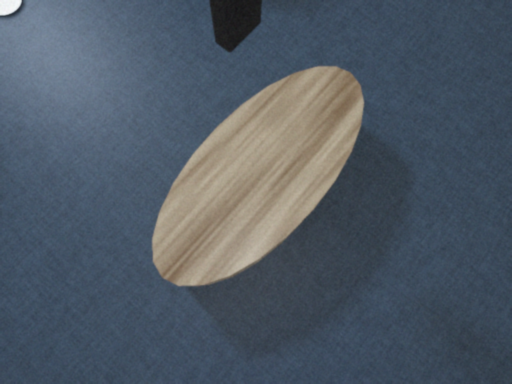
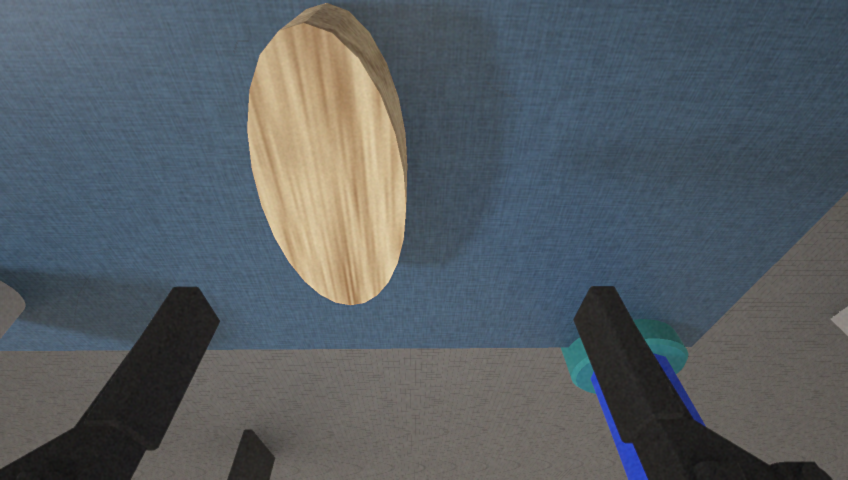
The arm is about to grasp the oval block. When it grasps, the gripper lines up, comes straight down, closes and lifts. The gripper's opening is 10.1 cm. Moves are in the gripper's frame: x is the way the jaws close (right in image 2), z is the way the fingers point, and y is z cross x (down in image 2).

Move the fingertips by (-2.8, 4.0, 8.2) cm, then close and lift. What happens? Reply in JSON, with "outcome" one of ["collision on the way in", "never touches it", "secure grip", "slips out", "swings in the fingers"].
{"outcome": "secure grip"}
